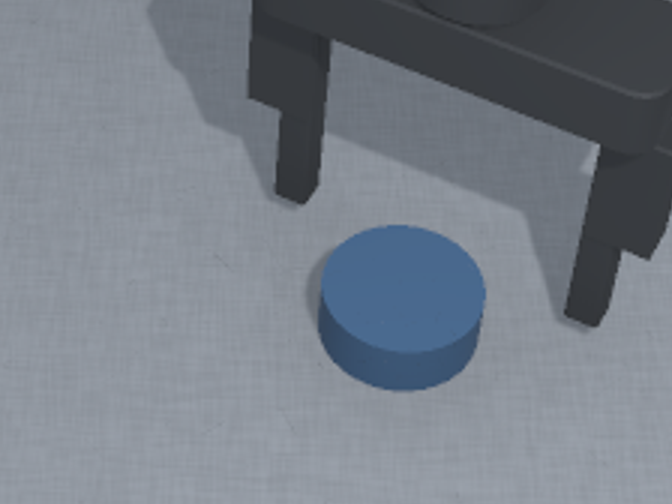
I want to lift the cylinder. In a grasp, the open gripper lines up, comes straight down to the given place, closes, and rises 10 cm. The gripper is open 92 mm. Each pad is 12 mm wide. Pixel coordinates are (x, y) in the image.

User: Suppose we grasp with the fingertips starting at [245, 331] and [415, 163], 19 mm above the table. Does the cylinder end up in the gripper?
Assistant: No.
